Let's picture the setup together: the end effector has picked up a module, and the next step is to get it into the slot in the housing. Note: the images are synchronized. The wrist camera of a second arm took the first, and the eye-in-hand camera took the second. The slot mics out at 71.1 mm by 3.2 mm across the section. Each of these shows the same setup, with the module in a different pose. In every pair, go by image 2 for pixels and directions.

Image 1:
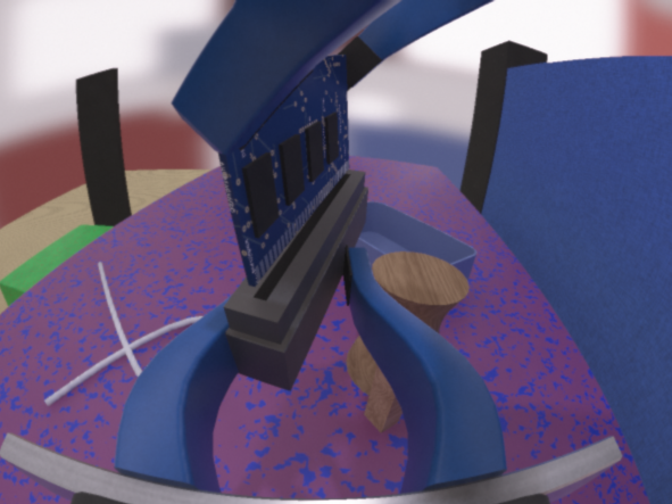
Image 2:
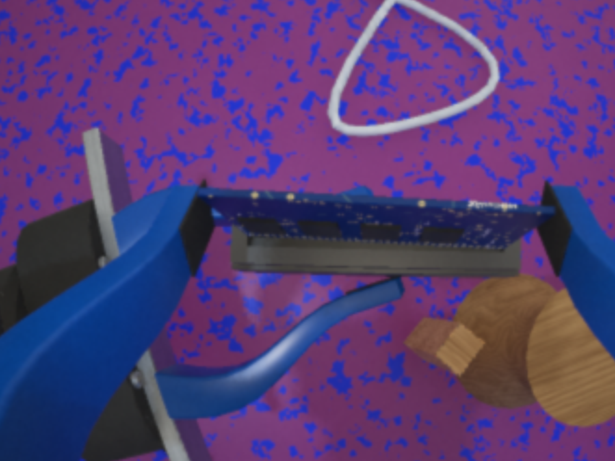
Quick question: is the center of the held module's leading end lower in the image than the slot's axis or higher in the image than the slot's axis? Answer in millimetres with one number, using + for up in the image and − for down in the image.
+0.8
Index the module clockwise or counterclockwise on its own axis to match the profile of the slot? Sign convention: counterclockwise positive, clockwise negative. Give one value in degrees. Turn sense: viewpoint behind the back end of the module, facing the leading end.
+2

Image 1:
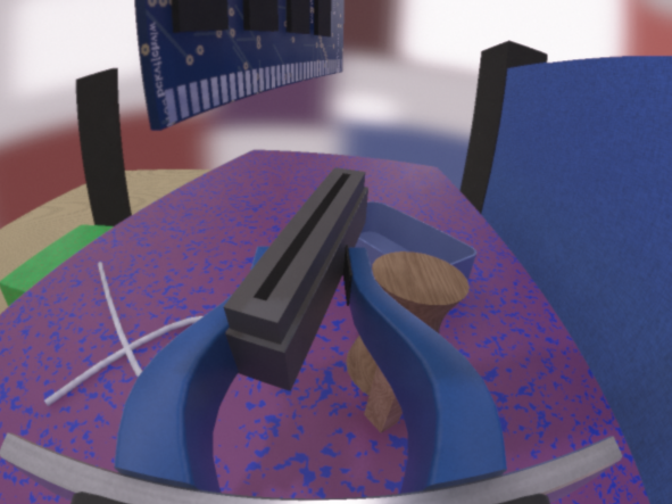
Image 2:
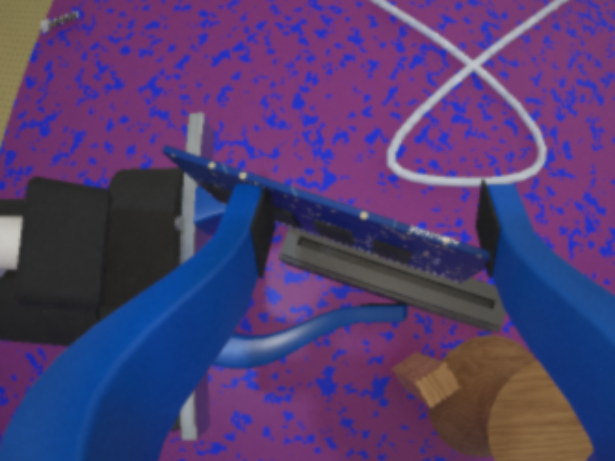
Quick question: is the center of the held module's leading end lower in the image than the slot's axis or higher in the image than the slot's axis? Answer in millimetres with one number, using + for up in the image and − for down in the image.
+4.2
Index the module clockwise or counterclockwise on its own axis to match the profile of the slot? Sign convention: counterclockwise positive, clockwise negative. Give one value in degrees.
0
